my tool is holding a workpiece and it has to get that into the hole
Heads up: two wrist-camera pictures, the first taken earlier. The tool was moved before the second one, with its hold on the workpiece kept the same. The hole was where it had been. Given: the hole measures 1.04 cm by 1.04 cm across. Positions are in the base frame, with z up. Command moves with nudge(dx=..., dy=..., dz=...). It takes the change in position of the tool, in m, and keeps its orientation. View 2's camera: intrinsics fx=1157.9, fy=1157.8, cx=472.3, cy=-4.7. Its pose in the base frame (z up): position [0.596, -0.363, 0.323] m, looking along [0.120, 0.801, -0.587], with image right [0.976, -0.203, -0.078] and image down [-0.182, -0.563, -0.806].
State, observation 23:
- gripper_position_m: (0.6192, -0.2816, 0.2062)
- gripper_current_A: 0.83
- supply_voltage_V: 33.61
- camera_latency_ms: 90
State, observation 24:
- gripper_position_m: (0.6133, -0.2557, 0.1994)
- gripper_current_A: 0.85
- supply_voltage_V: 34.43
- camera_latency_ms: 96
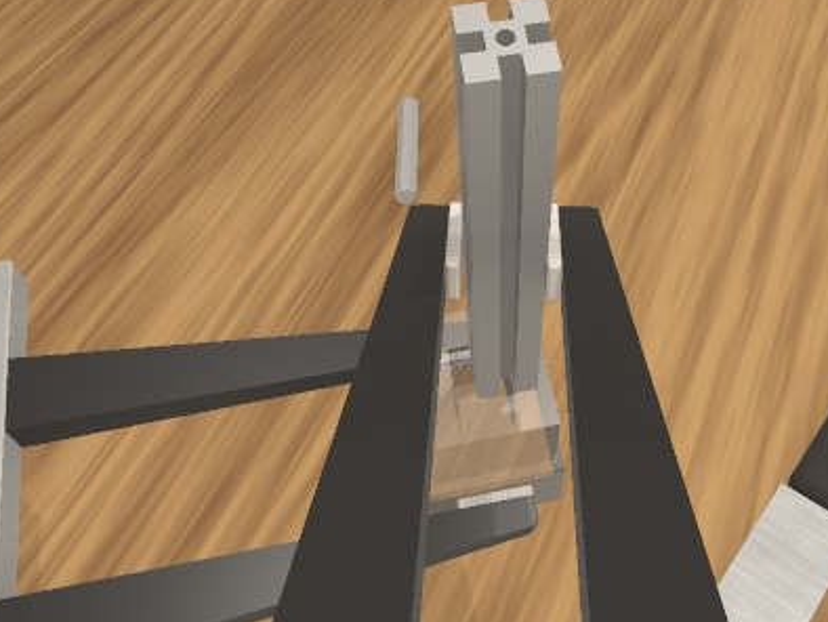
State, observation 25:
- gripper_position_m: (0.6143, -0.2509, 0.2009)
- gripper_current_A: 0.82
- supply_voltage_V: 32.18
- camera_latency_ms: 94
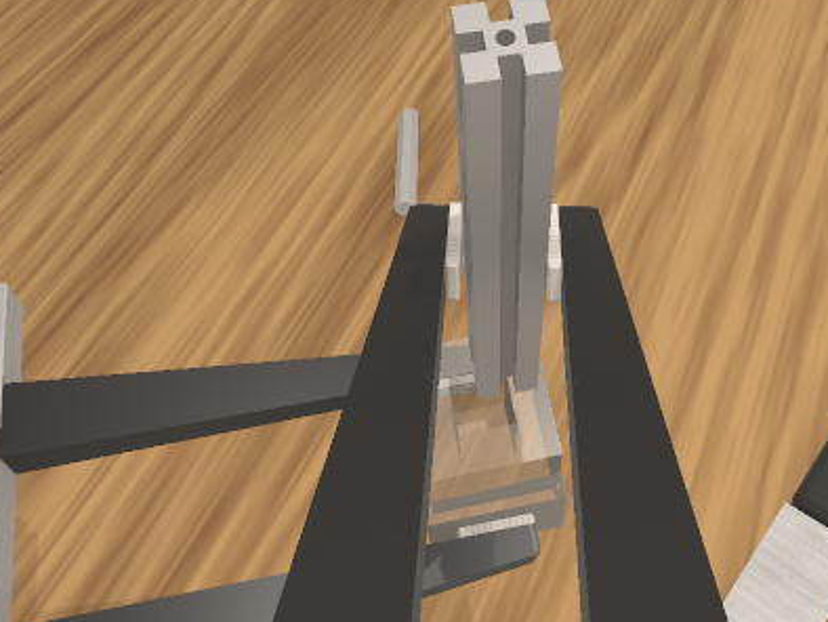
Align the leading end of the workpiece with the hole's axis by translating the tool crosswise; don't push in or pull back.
nudge(dx=-0.0037, dy=-0.0002, dz=0.0000)

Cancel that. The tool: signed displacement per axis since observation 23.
(-0.0049, 0.0307, -0.0053)

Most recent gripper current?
0.82 A

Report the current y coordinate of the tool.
-0.2509 m
